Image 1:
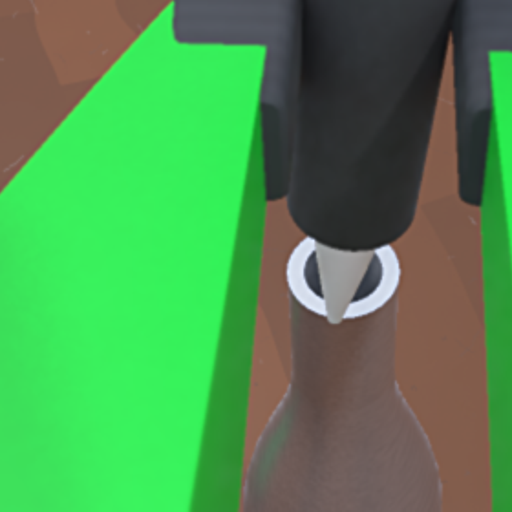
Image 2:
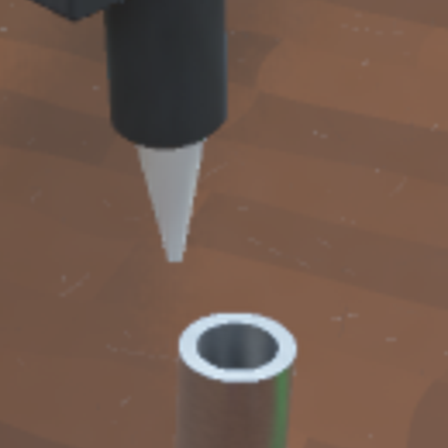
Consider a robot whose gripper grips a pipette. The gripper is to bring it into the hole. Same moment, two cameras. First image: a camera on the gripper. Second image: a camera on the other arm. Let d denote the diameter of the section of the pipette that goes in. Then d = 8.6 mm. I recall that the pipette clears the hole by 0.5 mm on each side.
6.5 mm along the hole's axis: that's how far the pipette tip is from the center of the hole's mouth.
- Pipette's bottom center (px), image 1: (334, 317)
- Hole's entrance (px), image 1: (343, 270)
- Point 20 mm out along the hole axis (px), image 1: (343, 158)
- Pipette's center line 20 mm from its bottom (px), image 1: (351, 199)
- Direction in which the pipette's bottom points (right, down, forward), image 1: [-0.11, 0.75, 0.65]
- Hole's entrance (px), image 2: (237, 346)
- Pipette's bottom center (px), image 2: (175, 258)
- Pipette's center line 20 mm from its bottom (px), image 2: (168, 114)
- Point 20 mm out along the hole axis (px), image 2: (247, 199)
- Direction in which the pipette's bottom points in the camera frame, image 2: [0.13, 0.70, 0.70]
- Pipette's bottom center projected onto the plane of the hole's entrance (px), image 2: (173, 303)
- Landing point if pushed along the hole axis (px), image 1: (335, 351)
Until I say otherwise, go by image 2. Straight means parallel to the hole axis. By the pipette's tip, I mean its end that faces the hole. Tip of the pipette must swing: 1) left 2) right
1
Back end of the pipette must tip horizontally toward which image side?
Right
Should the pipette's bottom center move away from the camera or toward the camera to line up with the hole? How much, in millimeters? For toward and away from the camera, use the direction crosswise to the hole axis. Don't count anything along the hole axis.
8.2 mm toward
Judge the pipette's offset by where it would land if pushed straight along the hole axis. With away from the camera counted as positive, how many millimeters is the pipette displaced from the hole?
8.2 mm
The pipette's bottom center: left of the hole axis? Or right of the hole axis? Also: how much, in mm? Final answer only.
7.8 mm left
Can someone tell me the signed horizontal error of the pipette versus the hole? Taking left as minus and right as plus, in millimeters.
-7.8 mm
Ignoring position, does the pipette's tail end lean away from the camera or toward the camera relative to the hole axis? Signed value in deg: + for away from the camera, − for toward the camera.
-3
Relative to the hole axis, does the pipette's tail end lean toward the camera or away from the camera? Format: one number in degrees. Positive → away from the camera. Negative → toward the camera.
-3
